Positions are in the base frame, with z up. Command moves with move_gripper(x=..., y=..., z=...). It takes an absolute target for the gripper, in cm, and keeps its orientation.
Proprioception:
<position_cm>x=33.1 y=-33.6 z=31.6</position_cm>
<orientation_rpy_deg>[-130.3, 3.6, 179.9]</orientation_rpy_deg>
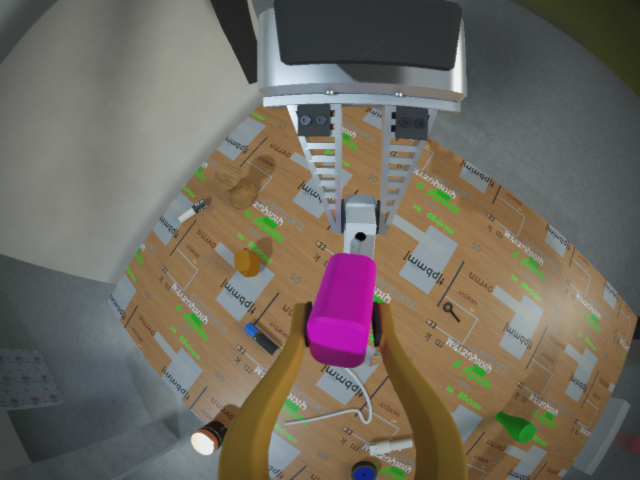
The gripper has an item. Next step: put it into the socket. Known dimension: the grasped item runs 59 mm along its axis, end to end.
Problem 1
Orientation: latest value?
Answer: [-130.3, 3.6, 179.9]
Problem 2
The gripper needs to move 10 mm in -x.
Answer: move_gripper(x=32.1, y=-33.6, z=31.6)
